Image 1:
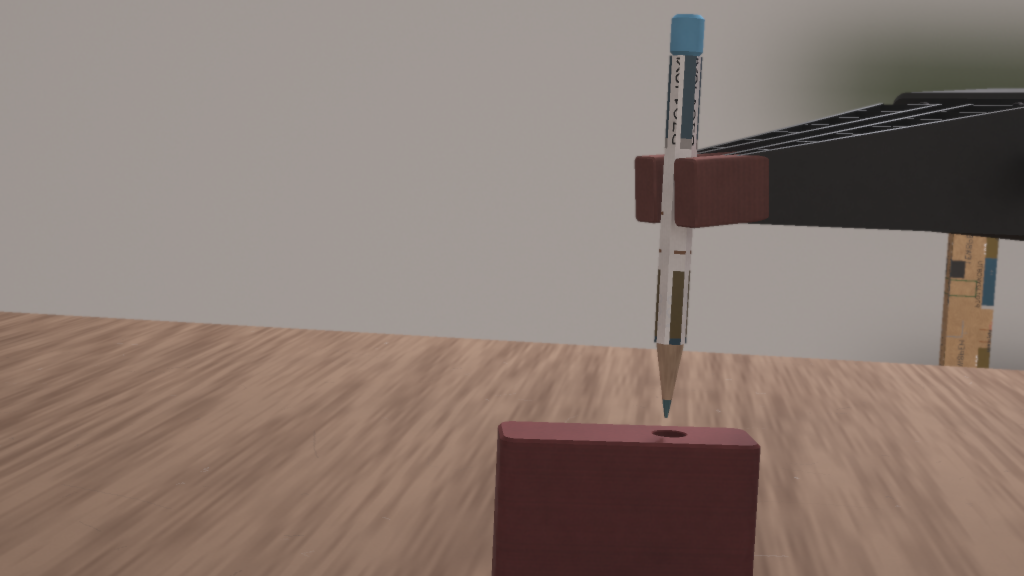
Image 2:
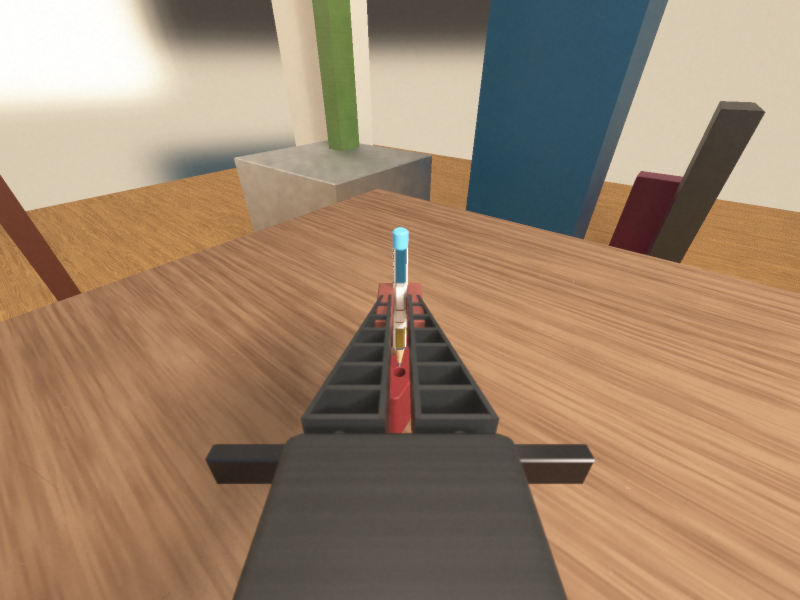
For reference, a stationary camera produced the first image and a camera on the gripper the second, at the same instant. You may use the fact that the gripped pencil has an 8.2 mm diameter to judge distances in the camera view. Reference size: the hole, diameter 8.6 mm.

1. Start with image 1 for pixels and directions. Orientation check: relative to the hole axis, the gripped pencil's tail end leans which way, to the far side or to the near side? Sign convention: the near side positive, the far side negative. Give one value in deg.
-1
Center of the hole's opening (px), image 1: [669, 433]
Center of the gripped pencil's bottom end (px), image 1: [666, 417]
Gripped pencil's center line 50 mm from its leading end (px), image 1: [676, 220]
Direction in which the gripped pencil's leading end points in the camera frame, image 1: [-0.05, 0.99, 0.10]
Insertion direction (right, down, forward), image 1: [-0.04, 0.99, 0.11]
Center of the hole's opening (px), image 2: [399, 371]
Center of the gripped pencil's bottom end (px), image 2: [399, 366]
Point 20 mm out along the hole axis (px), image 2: [399, 351]
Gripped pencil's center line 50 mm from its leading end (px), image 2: [399, 308]
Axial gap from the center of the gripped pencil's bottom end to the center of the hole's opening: 4.1 mm
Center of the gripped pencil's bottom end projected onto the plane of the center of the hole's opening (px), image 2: [399, 370]
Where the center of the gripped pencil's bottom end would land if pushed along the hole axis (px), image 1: [665, 433]
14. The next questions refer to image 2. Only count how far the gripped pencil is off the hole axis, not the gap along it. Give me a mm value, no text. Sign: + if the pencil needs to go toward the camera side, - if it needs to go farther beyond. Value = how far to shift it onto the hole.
1.3
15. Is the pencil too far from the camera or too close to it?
Too far from the camera, by 1.3 mm.
